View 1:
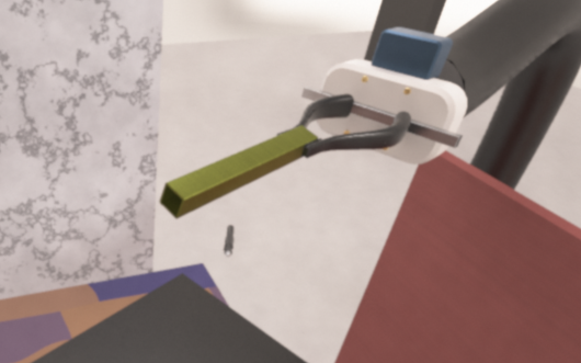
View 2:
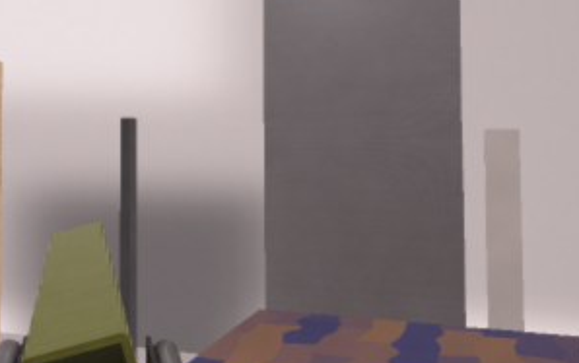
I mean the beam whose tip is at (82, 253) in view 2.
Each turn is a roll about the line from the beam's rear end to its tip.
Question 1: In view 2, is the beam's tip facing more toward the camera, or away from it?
away
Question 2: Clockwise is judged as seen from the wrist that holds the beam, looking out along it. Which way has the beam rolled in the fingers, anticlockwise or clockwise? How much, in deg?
anticlockwise, 15 degrees
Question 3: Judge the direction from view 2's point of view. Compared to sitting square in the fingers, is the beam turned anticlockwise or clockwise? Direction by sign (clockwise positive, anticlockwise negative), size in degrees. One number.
-15
